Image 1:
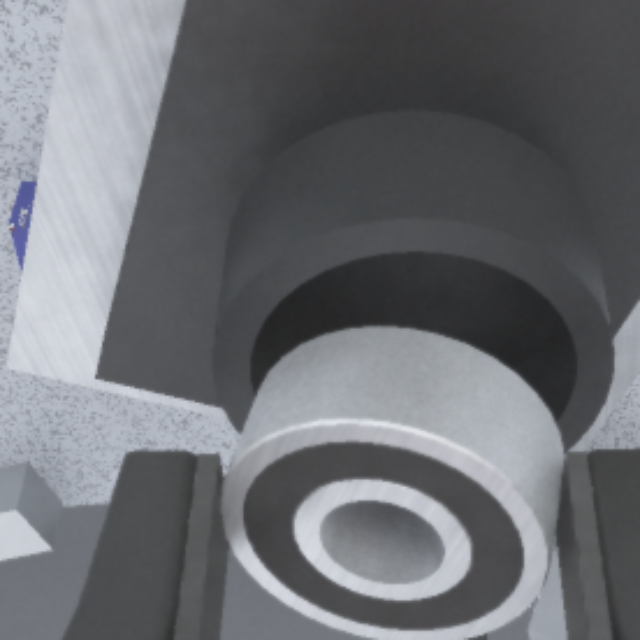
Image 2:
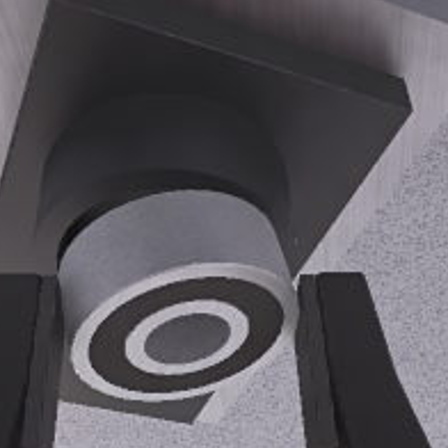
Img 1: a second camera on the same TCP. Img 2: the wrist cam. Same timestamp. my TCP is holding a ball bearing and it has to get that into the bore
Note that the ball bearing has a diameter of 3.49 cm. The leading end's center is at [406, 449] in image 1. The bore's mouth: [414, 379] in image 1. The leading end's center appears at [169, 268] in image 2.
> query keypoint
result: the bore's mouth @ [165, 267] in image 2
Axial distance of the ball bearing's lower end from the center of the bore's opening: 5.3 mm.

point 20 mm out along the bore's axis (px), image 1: [417, 523]
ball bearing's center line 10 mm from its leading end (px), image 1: [389, 516]
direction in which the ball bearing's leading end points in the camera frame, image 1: [0.18, -0.72, 0.67]
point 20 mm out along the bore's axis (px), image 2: [164, 366]
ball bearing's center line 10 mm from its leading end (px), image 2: [182, 319]
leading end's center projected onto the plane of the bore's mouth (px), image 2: [169, 244]
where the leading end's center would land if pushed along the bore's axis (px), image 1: [406, 414]
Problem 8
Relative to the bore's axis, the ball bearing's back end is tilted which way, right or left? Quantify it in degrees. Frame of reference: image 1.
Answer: 11° left
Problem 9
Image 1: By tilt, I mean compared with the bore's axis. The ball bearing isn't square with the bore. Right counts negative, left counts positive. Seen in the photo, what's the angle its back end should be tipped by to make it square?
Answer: -11°
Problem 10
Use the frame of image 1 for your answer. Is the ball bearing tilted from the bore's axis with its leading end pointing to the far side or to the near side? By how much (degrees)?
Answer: 3° to the far side
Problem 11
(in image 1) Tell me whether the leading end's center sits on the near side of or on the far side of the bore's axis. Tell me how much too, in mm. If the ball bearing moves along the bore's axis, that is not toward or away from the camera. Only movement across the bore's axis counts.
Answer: 5.7 mm to the far side
